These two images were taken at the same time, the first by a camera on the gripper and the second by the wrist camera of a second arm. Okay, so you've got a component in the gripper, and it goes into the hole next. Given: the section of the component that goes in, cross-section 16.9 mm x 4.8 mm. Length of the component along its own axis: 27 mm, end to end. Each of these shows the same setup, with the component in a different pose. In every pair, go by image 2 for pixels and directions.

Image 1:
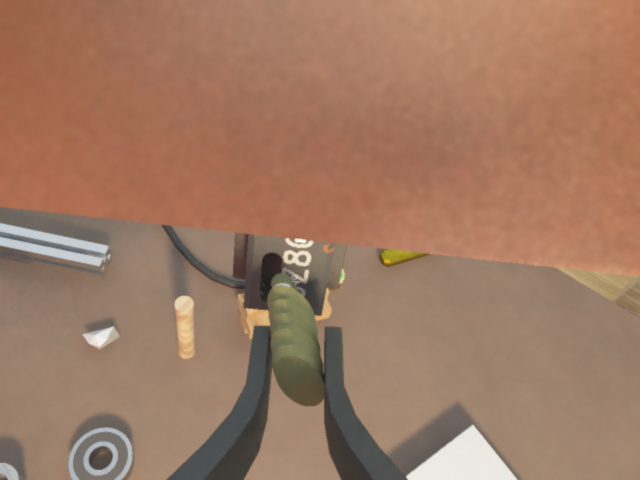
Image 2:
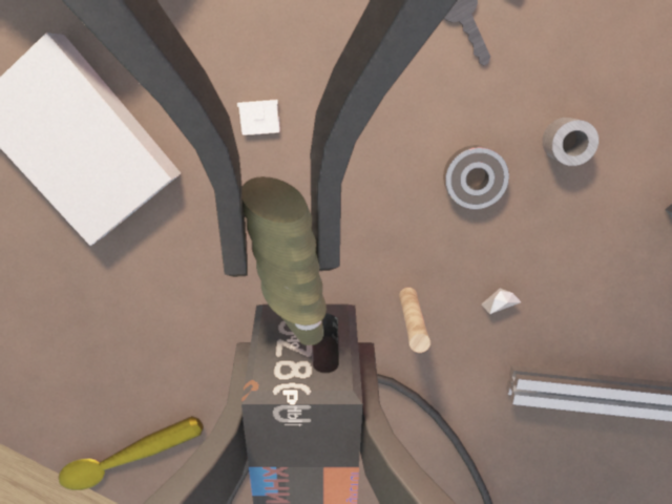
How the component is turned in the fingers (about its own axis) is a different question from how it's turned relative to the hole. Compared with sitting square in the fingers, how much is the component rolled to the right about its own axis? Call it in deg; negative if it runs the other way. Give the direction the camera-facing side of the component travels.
21

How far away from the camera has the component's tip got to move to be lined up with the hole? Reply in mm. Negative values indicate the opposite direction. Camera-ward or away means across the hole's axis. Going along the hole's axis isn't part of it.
-0.8

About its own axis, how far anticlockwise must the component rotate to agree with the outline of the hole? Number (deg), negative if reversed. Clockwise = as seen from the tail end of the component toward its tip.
-28

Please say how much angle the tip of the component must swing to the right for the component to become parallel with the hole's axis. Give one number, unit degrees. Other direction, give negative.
-7
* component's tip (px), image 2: (297, 319)
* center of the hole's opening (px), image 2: (325, 341)

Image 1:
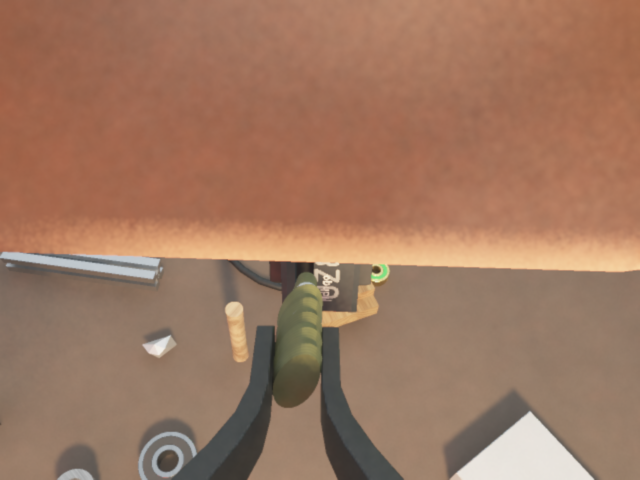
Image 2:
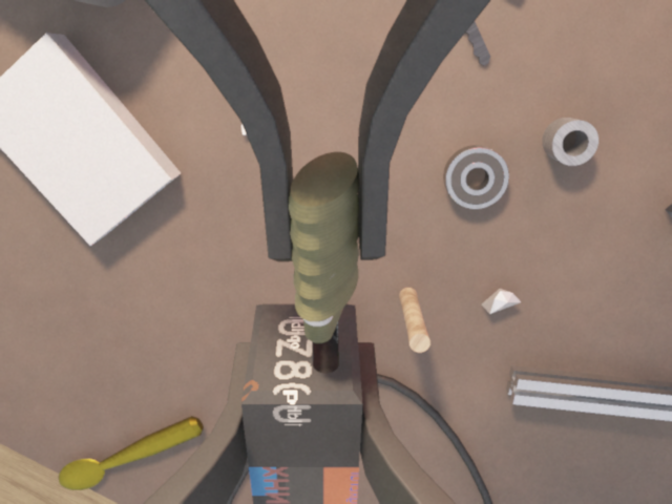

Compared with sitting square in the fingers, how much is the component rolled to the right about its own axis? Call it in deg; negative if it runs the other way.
-17

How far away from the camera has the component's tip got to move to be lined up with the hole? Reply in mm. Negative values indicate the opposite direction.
5.0

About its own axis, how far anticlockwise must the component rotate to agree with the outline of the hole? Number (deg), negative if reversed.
17

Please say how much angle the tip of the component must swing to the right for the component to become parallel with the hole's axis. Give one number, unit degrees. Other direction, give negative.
-1
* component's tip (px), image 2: (328, 312)
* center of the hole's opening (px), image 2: (325, 341)

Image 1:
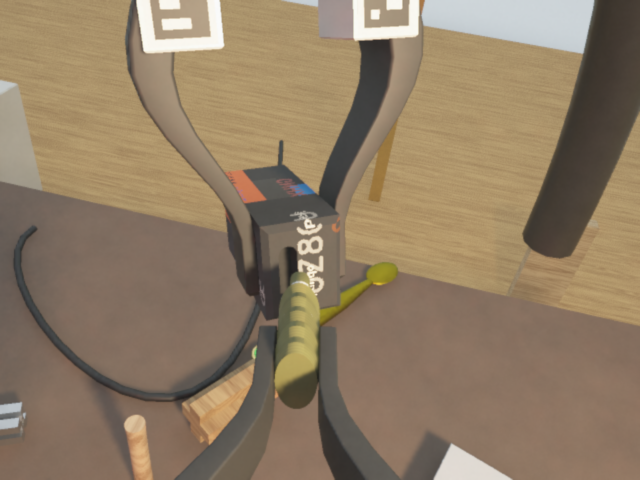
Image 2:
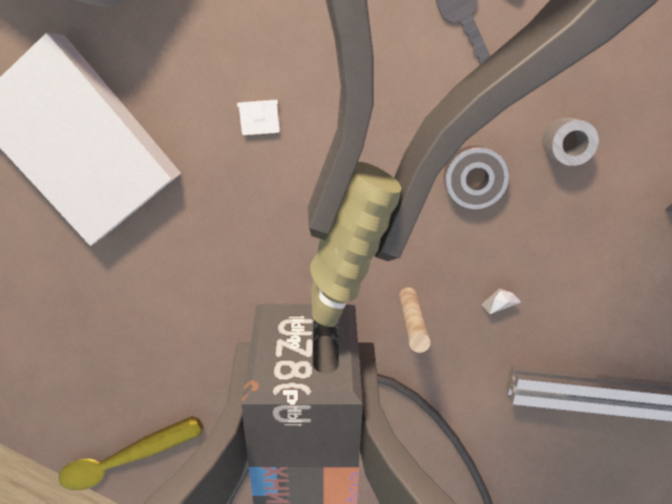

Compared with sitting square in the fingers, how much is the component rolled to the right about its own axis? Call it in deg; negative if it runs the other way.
0

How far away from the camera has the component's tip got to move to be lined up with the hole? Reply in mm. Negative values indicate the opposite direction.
-2.0

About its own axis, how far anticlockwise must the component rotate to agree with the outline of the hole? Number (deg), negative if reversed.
0

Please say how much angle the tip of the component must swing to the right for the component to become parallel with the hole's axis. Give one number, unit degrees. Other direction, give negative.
20
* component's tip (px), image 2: (323, 305)
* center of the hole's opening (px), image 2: (325, 341)

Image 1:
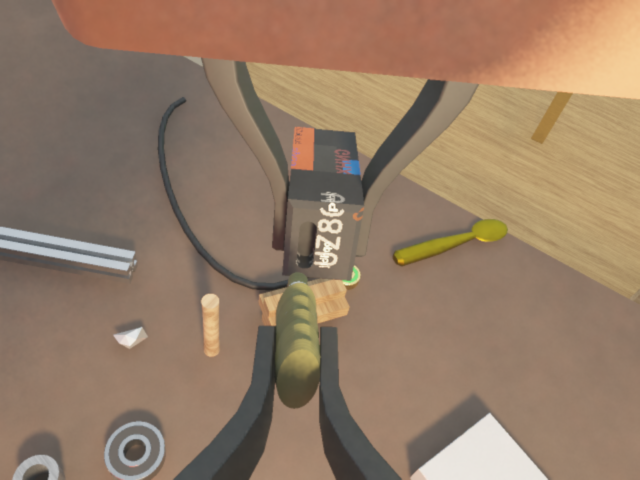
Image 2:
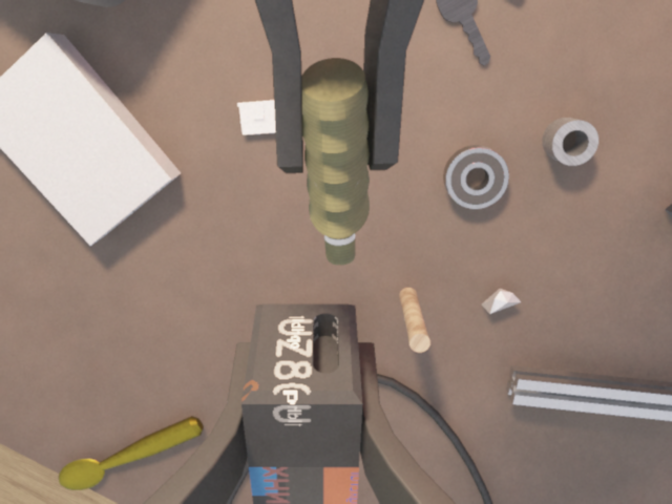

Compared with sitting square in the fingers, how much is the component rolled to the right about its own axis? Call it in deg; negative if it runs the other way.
-6

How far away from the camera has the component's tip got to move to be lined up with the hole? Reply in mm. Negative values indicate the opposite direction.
2.4

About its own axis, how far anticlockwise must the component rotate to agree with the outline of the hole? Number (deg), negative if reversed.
1

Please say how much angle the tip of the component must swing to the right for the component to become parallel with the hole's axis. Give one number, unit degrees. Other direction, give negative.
-3
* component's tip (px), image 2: (340, 237)
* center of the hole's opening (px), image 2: (325, 341)

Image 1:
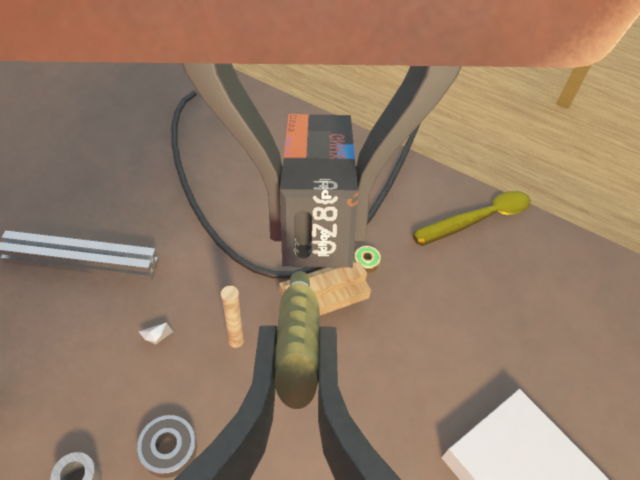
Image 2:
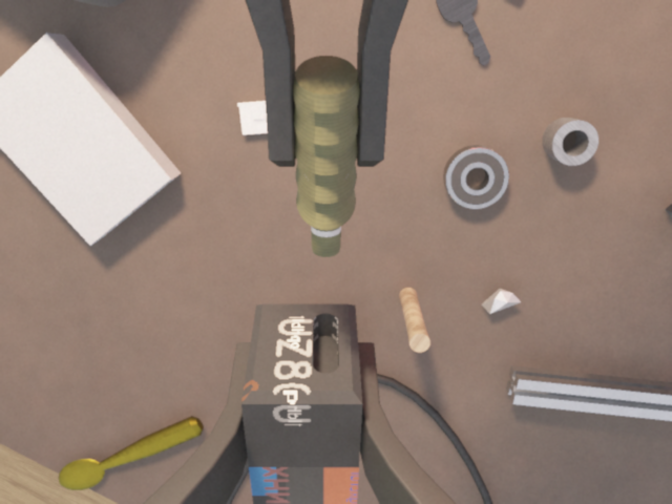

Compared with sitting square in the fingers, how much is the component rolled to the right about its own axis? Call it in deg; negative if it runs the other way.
0

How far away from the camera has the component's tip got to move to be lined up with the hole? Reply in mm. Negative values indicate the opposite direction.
0.0

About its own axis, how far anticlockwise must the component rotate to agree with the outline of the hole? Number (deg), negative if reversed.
0

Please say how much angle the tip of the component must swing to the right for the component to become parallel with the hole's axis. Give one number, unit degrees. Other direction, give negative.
0
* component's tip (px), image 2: (325, 230)
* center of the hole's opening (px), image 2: (325, 341)

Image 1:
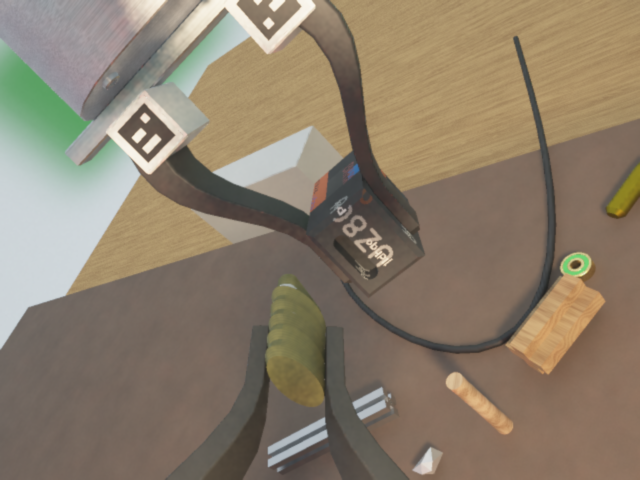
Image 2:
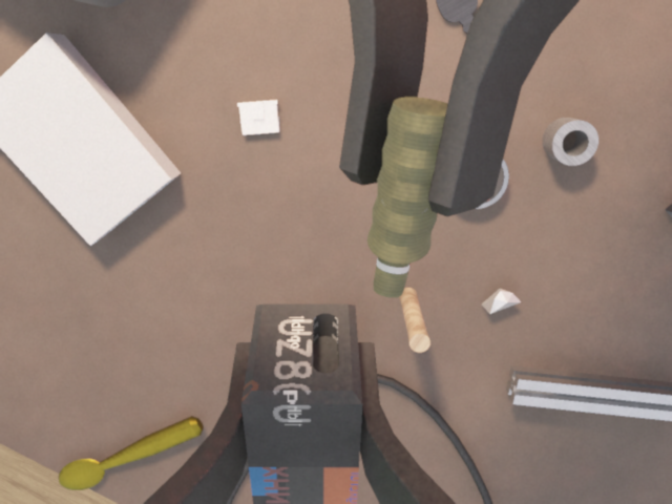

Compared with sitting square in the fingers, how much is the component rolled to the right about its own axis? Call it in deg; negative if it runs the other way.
30

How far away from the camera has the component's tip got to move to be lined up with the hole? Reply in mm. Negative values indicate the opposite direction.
8.9

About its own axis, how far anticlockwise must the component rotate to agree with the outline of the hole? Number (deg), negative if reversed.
14

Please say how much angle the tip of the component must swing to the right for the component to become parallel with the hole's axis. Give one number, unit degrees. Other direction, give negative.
7
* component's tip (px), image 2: (392, 276)
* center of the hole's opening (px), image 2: (325, 341)
